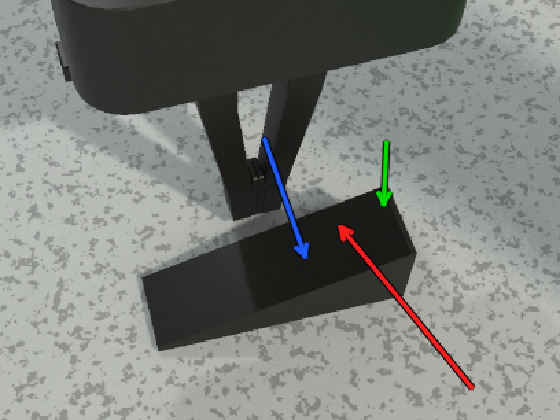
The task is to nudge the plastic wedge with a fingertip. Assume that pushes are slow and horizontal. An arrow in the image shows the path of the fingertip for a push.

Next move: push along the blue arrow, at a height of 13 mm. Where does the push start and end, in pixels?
From (264, 139) to (305, 256)

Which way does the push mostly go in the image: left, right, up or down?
down

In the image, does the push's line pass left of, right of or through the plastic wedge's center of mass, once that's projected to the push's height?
Through it

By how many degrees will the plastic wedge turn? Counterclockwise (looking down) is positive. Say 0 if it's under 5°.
0
